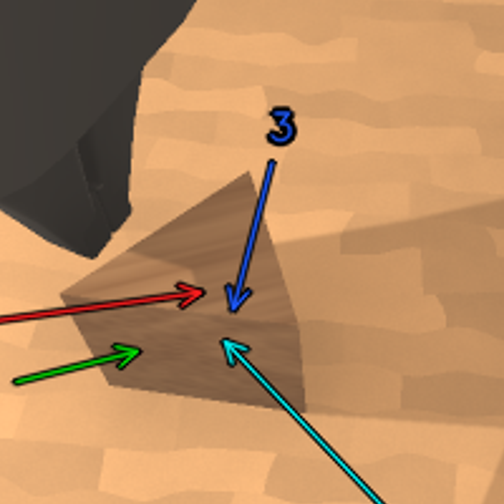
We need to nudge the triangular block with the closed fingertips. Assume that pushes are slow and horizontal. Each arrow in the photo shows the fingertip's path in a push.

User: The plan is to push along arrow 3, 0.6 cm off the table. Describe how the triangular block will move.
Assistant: It slides, and turns clockwise by about 40° (seen from above).
